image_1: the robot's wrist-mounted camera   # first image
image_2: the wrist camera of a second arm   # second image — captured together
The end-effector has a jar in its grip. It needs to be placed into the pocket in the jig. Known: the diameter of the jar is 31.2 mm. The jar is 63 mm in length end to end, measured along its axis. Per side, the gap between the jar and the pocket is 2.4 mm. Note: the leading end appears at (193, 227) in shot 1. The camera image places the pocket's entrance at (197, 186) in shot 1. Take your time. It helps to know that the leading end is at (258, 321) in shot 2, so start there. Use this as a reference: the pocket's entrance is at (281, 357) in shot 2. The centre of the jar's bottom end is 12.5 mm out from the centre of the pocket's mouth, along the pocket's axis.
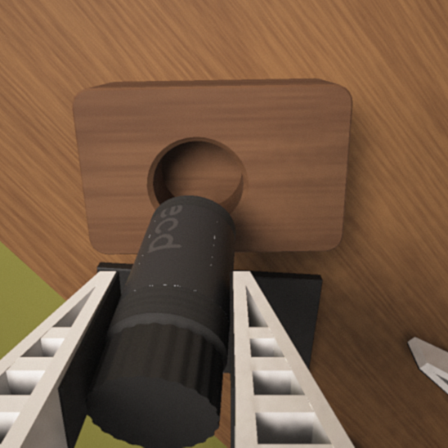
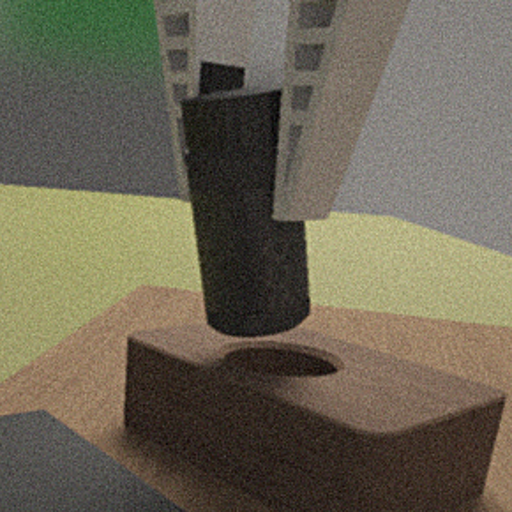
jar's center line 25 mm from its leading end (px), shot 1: (182, 279)
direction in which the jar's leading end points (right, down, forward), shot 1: [0.06, -0.48, 0.88]
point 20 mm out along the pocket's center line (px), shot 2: (289, 294)
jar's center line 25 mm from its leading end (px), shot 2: (250, 237)
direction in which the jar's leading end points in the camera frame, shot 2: [0.13, 0.88, 0.45]
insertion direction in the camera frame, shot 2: [-0.08, 0.93, 0.36]
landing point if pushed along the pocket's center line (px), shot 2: (254, 361)
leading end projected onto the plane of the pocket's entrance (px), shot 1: (196, 212)

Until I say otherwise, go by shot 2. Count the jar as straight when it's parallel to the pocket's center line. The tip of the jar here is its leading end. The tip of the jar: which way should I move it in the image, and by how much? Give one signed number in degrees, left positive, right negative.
11°

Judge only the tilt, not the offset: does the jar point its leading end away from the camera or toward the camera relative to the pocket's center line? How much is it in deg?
away, 7°

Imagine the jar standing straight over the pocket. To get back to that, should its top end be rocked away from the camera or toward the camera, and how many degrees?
Away from the camera, 7 degrees.

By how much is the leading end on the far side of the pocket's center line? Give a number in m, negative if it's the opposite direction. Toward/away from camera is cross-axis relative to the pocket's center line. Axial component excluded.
-0.008

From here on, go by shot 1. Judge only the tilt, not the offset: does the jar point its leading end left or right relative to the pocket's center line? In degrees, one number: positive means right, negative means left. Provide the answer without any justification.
+1
